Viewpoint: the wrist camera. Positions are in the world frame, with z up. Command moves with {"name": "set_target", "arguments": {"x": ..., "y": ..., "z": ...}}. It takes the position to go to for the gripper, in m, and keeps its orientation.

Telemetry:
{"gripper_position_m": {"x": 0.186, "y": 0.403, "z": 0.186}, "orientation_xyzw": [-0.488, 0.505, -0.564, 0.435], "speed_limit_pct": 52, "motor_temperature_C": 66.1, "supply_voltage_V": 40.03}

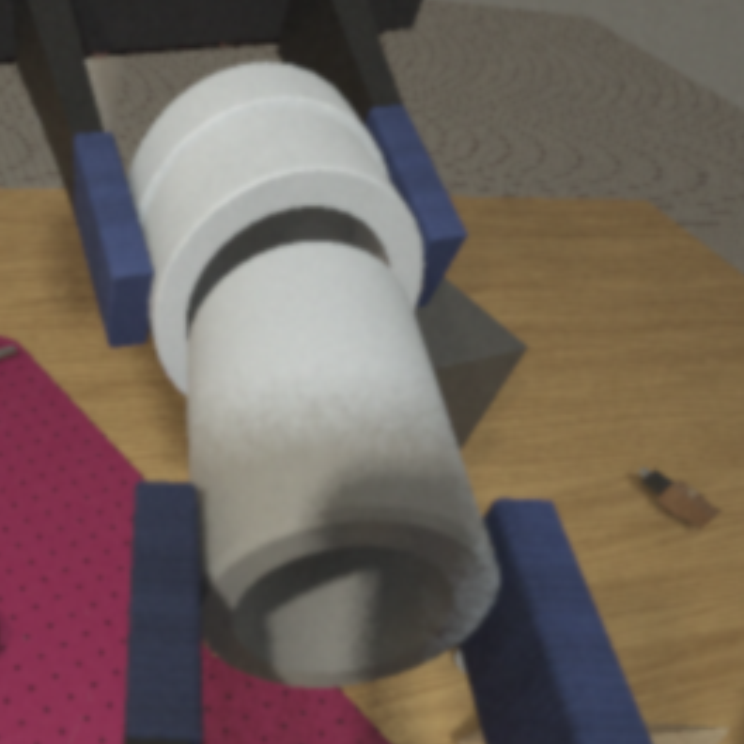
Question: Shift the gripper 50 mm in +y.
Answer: {"name": "set_target", "arguments": {"x": 0.186, "y": 0.453, "z": 0.186}}

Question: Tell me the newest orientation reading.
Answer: [-0.488, 0.505, -0.564, 0.435]
